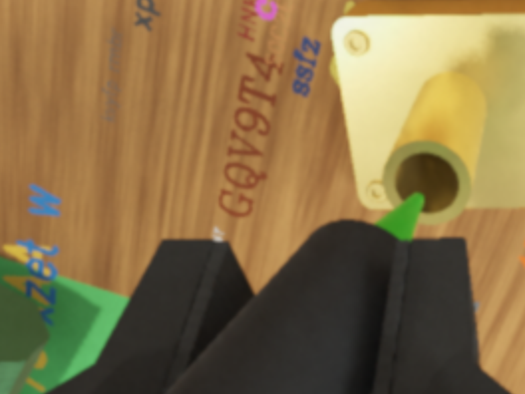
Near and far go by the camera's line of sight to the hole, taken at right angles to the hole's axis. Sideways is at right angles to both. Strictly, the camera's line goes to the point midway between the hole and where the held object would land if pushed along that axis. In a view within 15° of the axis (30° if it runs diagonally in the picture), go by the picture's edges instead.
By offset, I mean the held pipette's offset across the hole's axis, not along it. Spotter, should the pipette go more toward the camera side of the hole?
No
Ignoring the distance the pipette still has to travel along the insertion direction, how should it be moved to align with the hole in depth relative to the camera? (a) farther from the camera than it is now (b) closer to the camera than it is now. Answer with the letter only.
a
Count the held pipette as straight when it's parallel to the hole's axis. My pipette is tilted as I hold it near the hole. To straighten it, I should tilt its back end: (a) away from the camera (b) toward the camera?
b
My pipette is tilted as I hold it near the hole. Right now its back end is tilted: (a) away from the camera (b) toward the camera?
a
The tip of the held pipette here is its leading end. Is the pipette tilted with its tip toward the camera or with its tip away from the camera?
It's tilted 4° with its tip toward the camera.
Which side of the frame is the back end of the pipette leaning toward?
Left
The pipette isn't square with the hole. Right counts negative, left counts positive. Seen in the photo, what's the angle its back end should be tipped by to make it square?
-8°
